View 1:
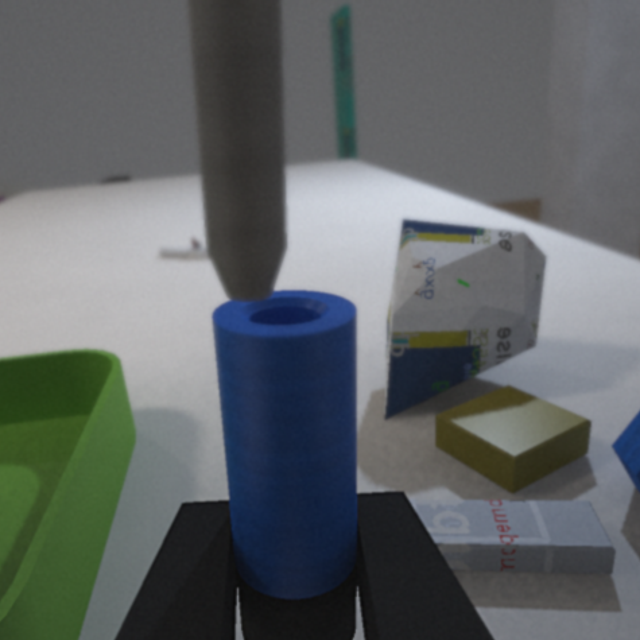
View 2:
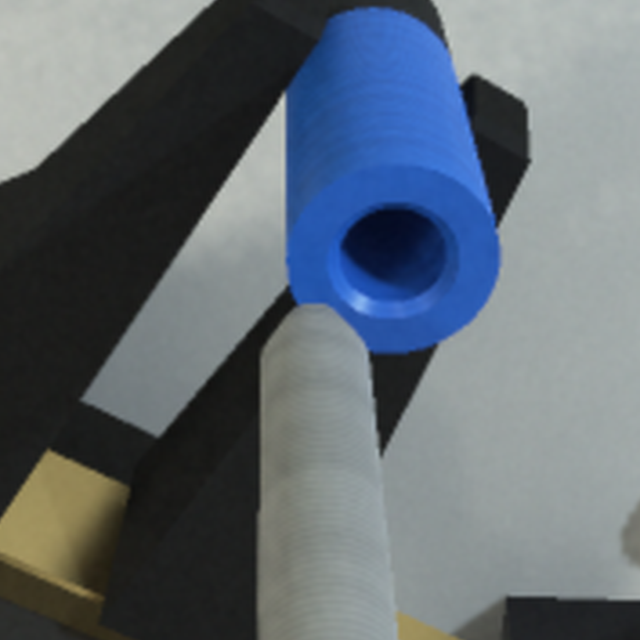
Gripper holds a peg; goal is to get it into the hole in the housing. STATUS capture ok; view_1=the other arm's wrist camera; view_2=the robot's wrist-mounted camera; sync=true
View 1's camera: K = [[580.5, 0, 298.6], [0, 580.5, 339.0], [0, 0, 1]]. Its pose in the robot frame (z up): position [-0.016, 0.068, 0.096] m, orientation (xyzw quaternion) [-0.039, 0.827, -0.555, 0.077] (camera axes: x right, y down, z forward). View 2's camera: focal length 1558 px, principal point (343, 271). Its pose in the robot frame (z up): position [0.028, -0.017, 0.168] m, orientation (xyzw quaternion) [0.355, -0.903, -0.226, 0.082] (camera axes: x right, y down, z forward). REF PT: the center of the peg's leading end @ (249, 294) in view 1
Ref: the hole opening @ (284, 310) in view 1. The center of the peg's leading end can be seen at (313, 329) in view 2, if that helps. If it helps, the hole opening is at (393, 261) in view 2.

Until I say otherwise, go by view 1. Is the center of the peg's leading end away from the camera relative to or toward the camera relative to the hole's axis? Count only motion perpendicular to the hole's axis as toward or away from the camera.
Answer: Toward
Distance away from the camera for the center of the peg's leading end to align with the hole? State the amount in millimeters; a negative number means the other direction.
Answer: 5
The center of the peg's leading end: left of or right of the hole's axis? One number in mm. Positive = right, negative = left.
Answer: -3
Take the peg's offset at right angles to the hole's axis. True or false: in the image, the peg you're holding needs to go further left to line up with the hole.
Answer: False
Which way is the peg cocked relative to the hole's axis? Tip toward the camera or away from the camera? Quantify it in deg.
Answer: Away, 0.9°
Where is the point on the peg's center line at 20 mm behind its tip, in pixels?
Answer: (236, 32)
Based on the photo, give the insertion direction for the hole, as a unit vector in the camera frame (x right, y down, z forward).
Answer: [0.03, 0.93, 0.36]
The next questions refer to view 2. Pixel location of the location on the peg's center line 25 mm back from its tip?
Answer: (326, 595)
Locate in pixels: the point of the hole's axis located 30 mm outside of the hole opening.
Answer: (433, 558)
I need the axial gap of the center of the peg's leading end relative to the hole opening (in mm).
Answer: 3 mm
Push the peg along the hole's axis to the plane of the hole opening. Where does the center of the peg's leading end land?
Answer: (312, 302)
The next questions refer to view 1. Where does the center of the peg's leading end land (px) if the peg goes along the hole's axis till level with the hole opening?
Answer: (251, 330)
